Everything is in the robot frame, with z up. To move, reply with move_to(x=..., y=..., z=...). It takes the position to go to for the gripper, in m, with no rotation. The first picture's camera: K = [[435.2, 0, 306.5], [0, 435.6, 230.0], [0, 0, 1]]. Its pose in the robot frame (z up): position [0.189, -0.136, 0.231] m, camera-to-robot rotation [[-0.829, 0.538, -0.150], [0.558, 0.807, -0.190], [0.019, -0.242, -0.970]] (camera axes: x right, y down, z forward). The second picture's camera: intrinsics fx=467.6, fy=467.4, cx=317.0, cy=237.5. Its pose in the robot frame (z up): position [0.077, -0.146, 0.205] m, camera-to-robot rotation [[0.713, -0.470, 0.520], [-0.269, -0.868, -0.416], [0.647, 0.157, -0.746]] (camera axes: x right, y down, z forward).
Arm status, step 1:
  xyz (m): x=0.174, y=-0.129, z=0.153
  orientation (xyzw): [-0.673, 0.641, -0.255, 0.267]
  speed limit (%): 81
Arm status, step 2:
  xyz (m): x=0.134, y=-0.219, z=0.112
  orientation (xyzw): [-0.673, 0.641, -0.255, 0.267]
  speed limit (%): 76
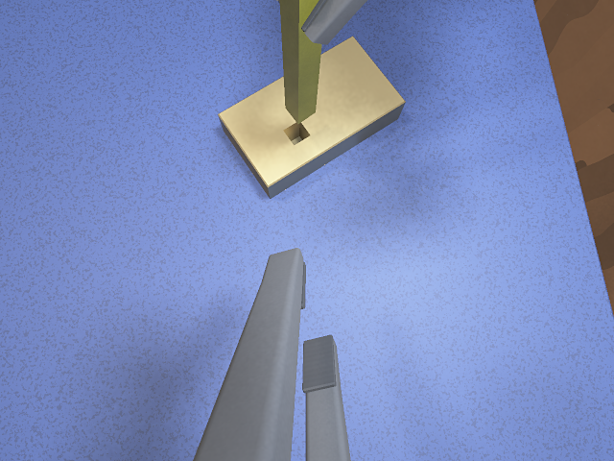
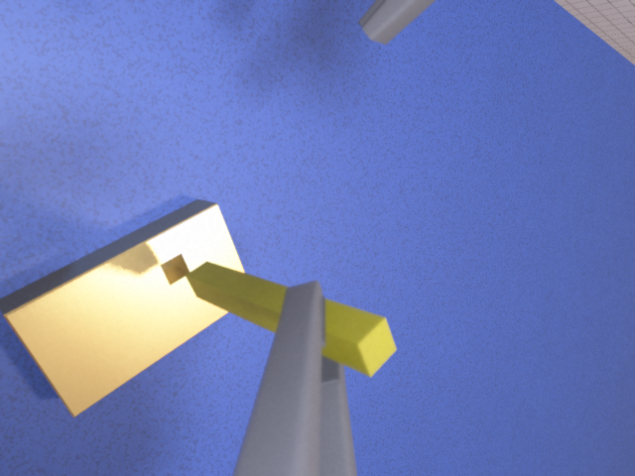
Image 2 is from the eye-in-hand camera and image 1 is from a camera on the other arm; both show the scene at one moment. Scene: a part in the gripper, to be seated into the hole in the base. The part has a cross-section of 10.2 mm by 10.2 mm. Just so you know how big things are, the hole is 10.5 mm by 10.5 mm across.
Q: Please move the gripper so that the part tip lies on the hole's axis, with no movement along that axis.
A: move_to(x=0.135, y=-0.221, z=0.112)

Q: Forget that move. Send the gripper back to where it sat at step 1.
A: move_to(x=0.174, y=-0.129, z=0.153)
